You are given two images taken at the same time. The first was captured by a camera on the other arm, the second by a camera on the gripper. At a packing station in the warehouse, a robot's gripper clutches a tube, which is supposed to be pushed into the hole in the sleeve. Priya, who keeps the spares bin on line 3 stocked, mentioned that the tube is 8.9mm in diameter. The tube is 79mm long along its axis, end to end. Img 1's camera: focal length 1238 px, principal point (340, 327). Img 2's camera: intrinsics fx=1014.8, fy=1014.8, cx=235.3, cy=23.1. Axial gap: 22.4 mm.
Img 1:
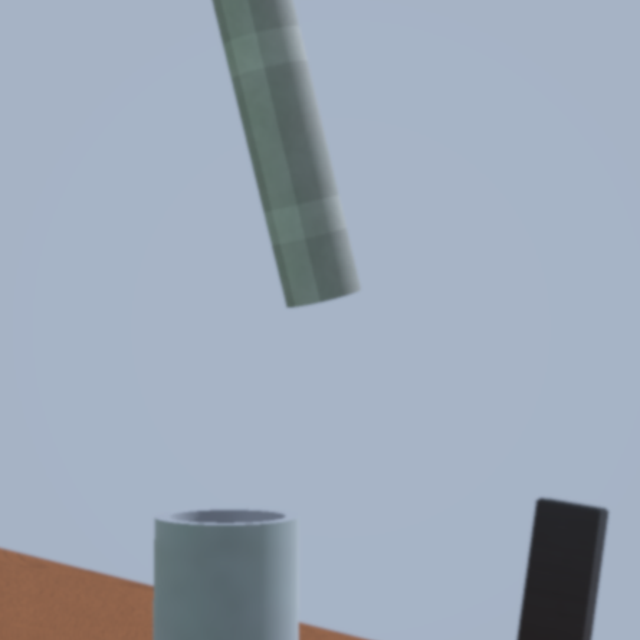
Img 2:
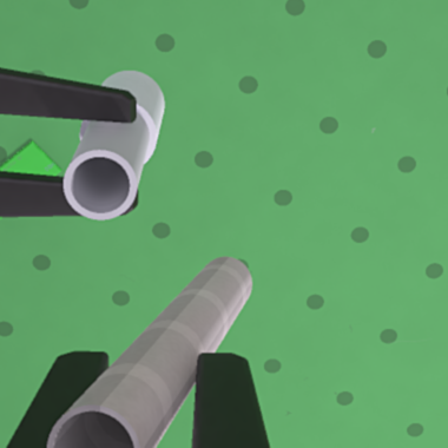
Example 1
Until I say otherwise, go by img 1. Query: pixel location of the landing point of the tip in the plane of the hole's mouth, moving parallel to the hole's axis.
(322, 493)

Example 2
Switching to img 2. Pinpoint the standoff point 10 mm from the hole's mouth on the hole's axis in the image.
(93, 204)

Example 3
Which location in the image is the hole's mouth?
(100, 185)

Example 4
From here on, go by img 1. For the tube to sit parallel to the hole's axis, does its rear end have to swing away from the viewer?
yes

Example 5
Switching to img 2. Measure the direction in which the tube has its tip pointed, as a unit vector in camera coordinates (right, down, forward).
[0.14, 0.06, 0.99]

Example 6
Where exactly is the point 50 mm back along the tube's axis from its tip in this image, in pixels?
(161, 366)

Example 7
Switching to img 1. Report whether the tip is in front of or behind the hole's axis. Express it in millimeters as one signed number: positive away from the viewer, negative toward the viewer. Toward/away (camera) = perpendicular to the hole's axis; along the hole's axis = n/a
+23.4

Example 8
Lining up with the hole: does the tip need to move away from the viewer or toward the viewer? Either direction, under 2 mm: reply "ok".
toward

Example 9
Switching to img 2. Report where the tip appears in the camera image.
(225, 283)

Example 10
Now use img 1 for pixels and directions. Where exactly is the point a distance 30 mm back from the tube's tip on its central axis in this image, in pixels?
(262, 40)

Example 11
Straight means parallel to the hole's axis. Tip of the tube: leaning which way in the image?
Right

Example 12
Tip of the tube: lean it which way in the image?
Left

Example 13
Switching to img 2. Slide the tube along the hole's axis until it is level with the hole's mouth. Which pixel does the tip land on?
(226, 231)

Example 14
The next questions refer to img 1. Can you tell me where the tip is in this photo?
(323, 298)

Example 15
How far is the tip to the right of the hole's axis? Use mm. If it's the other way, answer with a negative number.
+9.9

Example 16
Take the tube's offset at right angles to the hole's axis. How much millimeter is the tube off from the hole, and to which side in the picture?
9.9 mm to the right

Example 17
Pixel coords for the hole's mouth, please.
(227, 516)

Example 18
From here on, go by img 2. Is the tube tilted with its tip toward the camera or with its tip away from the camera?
It's tilted 12° with its tip away from the camera.

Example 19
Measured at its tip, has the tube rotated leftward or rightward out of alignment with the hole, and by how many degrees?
Rightward, 11°

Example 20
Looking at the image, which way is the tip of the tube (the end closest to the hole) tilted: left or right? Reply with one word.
right
